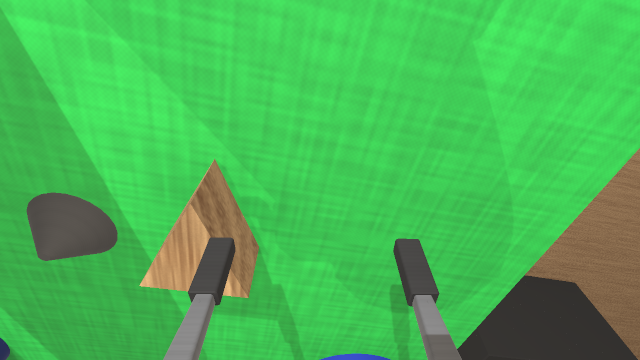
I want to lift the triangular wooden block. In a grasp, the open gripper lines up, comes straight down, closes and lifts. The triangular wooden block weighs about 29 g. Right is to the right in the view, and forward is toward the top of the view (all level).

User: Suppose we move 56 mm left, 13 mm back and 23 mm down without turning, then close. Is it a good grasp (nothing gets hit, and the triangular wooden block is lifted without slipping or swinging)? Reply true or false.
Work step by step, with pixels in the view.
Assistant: Open fingertips: (139, 229) and (271, 230)
Their height above the table: 11 mm
Way in: clear.
The fingers overlap it by 23 mm from their tips.
Width at the pads: 36 mm
Once gripped, the pads press on it about 25° from head-on.
Weight: about 29 g
Center of mass: (204, 239), 2 mm horizontally from the middle of where it's gripped
The pads can hold that.
Answer: true

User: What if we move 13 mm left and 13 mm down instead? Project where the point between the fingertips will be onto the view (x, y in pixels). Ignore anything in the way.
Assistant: (286, 223)
